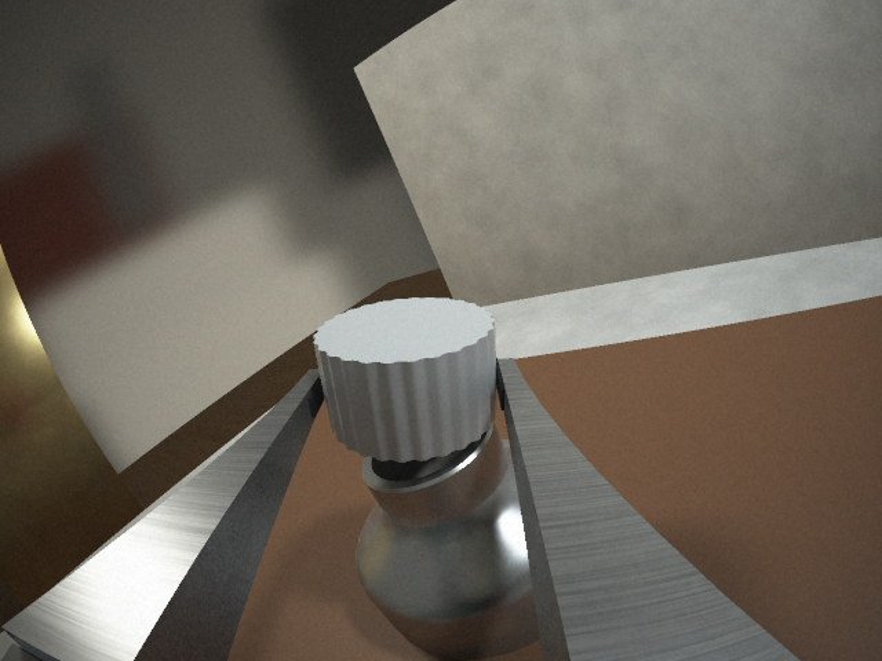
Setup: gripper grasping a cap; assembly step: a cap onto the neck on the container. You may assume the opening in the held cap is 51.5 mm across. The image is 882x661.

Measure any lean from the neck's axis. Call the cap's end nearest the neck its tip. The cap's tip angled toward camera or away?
away
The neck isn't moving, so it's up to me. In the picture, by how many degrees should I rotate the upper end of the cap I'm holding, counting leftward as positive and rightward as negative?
16.9°
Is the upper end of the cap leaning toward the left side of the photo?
No
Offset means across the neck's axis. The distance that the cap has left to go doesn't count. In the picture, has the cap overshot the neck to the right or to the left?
It has overshot to the right.
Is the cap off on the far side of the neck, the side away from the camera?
Yes
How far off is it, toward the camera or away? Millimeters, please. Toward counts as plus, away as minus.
-1.8 mm
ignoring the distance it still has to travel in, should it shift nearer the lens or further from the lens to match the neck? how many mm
nearer the lens, 1.8 mm
